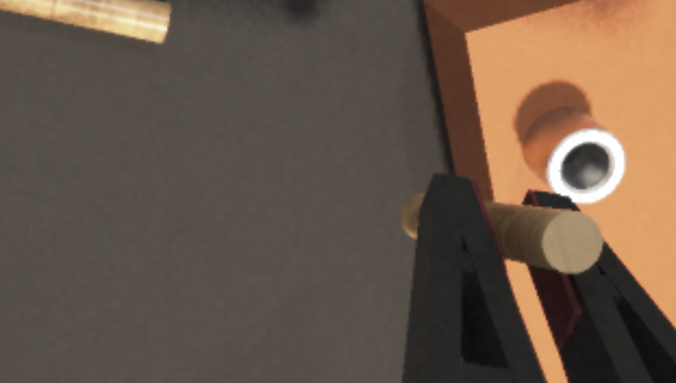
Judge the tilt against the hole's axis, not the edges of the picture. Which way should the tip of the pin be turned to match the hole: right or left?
Right

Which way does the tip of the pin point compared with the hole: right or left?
Left

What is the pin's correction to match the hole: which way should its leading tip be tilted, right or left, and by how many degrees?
Right, 2 degrees

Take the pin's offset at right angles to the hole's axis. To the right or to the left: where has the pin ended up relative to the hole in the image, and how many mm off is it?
To the left, 27 mm

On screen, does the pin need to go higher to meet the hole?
Yes

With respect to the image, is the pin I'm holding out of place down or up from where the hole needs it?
down

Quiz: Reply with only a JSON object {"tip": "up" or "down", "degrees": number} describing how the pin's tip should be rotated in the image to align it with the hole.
{"tip": "up", "degrees": 19}

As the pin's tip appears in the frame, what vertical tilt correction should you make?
Tip tilted up
